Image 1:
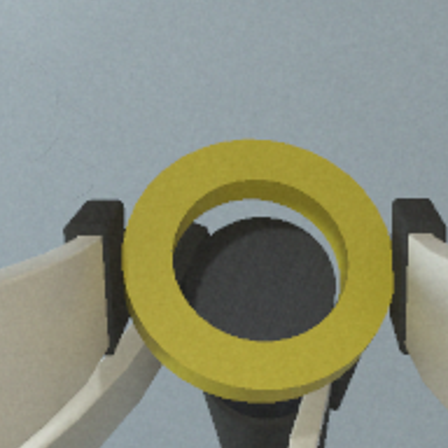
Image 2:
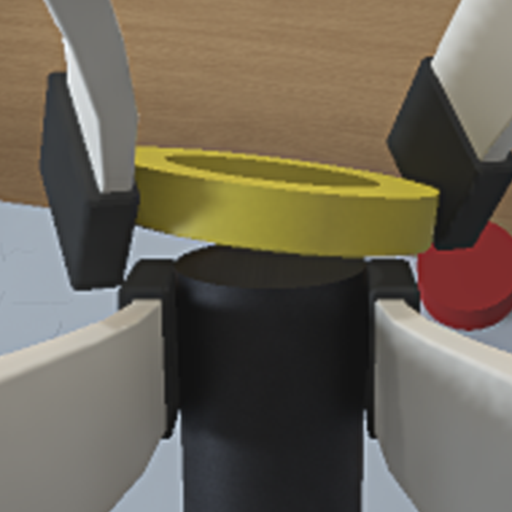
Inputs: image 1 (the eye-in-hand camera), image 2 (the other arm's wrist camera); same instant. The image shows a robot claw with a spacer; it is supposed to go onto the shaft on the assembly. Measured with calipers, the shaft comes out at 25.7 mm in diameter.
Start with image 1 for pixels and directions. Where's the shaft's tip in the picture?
x=260, y=285
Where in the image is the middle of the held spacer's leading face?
x=256, y=275
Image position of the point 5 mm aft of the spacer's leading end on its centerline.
x=259, y=263
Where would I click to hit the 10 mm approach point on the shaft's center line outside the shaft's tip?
x=258, y=263
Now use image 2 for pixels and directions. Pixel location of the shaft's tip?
x=270, y=262
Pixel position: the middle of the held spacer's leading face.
x=266, y=224
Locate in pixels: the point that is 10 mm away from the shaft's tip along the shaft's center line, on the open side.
x=269, y=187
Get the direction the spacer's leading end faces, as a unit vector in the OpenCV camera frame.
[-0.12, 0.96, 0.23]
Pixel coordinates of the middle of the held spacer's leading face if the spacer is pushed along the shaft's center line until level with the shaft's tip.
x=267, y=262
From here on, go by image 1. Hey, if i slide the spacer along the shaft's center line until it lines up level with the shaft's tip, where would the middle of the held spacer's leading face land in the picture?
x=257, y=286
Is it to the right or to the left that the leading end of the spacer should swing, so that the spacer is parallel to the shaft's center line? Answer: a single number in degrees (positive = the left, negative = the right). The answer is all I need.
-9
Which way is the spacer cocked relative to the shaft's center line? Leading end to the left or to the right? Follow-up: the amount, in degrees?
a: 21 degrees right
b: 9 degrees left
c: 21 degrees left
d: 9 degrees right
b
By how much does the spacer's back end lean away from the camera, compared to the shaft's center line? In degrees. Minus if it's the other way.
1
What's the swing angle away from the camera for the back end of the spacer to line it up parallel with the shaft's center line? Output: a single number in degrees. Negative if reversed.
-1
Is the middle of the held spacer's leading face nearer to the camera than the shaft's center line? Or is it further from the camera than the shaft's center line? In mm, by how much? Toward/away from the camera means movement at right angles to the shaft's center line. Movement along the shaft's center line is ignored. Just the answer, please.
0 mm
